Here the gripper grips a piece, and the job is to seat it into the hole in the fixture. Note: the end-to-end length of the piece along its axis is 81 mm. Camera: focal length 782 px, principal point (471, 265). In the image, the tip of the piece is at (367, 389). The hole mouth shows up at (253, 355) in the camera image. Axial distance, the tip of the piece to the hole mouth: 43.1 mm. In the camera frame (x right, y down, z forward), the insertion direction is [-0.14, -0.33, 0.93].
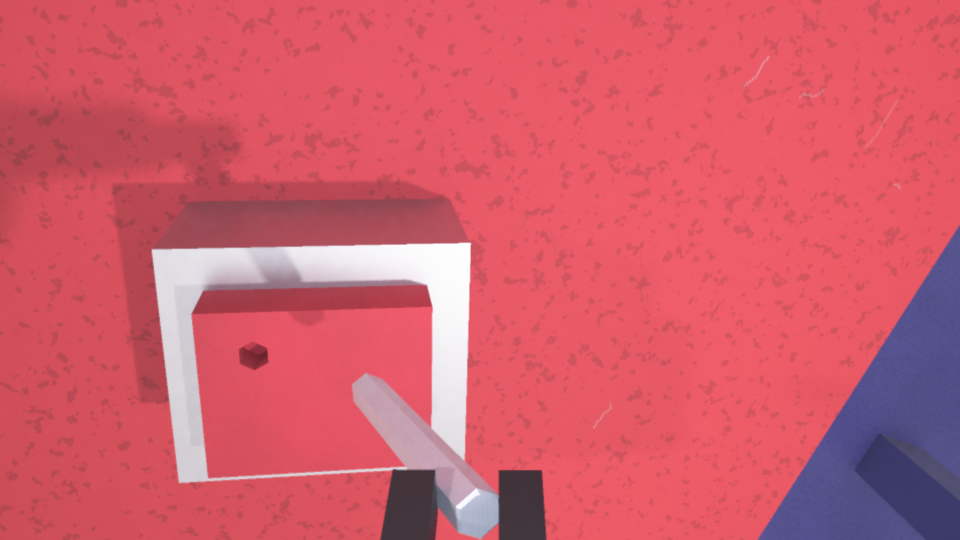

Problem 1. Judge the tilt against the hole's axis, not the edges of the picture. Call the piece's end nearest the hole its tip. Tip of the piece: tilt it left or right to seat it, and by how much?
Right by 11°
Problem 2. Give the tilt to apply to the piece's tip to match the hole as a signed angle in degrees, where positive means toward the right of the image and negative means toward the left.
+11°
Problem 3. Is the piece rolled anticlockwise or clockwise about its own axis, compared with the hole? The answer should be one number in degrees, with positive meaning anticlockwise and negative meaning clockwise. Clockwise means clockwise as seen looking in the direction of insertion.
3
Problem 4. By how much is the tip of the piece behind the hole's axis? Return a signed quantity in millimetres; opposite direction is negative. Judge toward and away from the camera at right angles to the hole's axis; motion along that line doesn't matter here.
-14.8
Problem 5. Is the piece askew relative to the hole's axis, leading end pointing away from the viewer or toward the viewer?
away
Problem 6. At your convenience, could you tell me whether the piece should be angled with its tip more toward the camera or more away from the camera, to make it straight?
Toward
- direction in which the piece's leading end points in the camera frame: [-0.36, -0.12, 0.92]
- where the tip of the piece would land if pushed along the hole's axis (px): (365, 324)
